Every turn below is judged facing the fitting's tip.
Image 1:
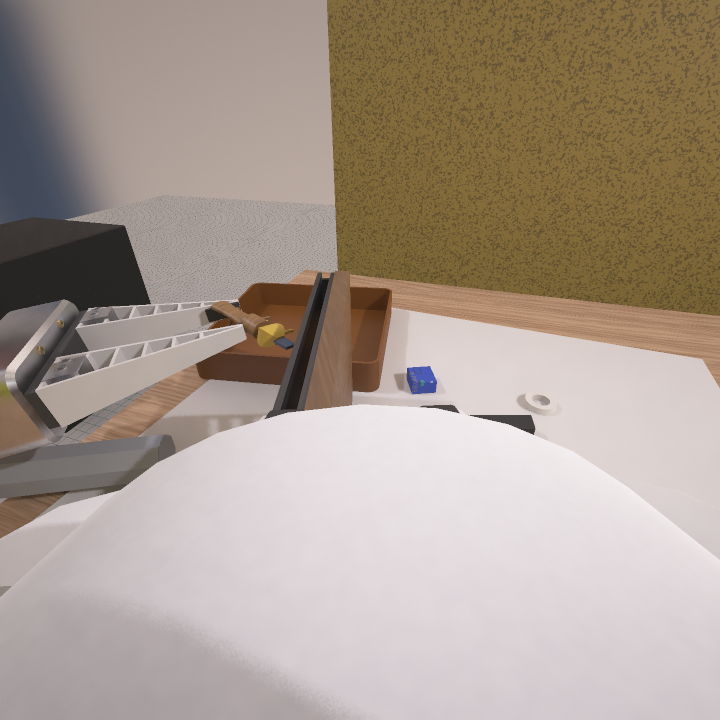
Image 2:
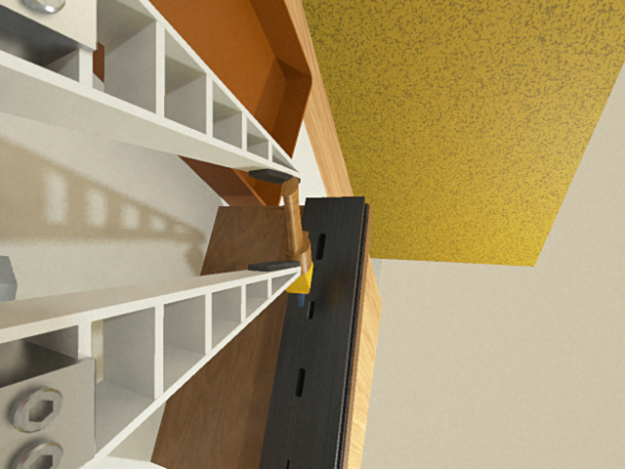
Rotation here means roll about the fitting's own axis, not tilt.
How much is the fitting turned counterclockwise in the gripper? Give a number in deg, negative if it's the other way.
2
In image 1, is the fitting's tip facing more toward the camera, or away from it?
toward
